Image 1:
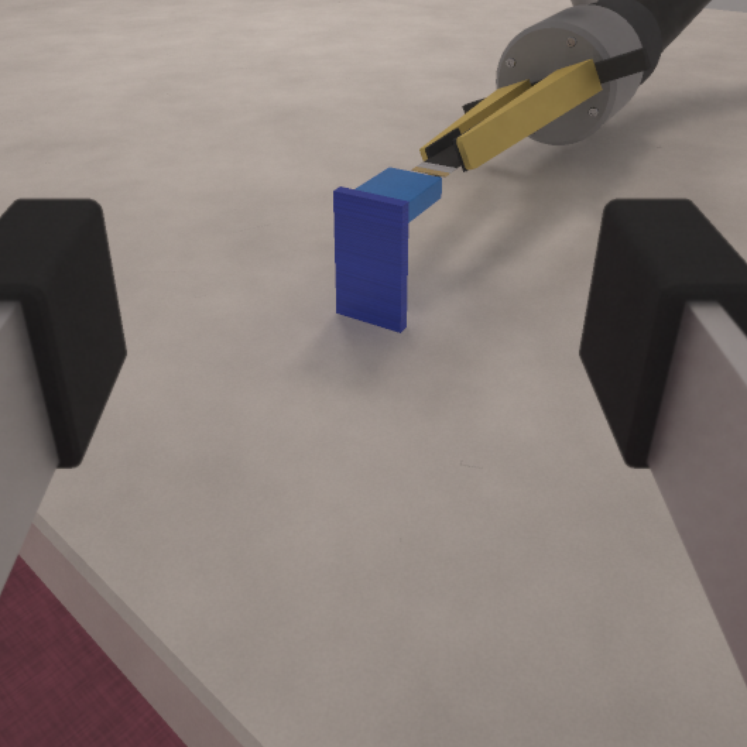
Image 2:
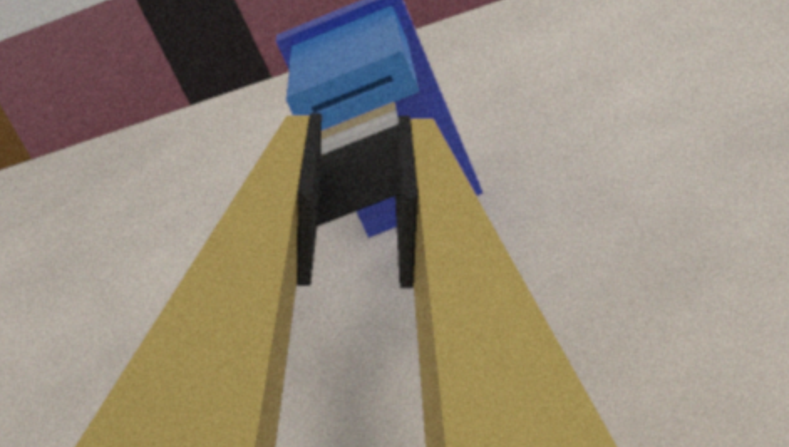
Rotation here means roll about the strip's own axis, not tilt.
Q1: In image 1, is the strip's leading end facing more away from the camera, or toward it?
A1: Toward
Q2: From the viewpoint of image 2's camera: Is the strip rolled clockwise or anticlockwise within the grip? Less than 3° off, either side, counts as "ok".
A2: Anticlockwise
